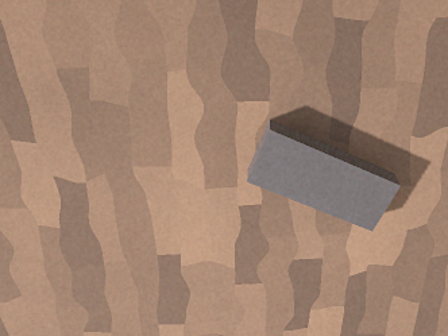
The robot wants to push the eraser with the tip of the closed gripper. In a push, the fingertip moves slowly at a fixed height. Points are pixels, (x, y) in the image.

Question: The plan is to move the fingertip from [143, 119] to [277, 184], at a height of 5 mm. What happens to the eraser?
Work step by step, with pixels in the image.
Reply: In the image, it goes mostly right.
The center of mass is at [322, 177].
The push's line passes below the center of mass.
Pushing right, below the center of mass, turns it counterclockwise.
Answer: It slides, and turns counterclockwise by about 25° (seen from above).
